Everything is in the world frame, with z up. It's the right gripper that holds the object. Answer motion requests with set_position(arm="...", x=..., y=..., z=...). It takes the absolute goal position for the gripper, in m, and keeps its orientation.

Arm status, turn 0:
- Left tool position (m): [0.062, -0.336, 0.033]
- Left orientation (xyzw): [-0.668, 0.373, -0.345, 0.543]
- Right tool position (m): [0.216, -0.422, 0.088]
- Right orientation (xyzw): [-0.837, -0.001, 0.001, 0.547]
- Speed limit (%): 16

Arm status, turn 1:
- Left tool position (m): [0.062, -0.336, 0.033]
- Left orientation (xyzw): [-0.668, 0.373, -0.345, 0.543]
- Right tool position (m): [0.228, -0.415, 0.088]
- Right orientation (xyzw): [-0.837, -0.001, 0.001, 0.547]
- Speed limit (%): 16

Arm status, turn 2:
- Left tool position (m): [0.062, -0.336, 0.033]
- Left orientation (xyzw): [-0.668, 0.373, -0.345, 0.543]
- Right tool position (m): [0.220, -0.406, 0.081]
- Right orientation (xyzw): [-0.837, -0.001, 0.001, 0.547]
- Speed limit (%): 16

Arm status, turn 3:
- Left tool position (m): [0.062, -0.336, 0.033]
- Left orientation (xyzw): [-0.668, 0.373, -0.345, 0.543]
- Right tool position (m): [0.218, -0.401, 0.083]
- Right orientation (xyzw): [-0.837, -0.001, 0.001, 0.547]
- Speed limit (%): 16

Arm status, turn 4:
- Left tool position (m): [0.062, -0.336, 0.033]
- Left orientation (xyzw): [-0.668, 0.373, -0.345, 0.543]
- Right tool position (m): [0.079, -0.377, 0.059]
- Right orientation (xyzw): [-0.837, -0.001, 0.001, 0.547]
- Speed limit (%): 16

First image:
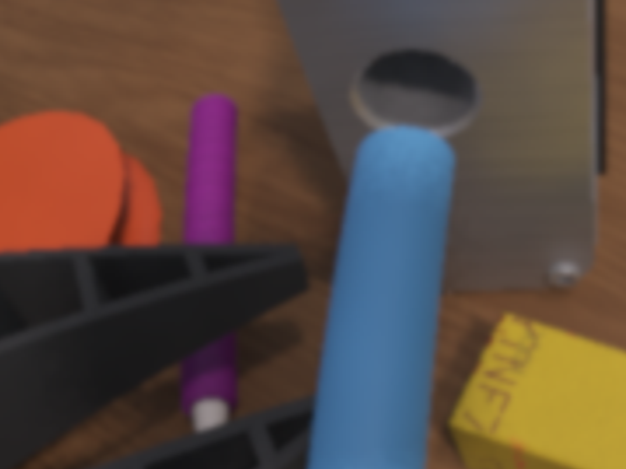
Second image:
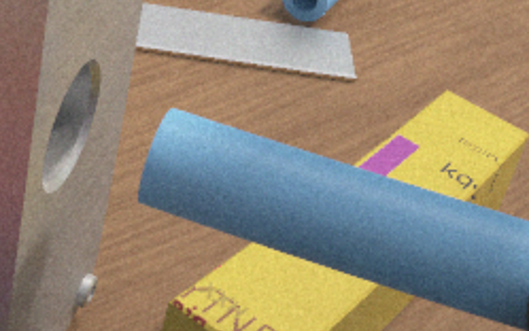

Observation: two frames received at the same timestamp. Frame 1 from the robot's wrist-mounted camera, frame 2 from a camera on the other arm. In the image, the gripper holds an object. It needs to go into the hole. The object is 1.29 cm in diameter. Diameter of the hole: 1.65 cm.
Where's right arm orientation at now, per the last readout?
[-0.837, -0.001, 0.001, 0.547]
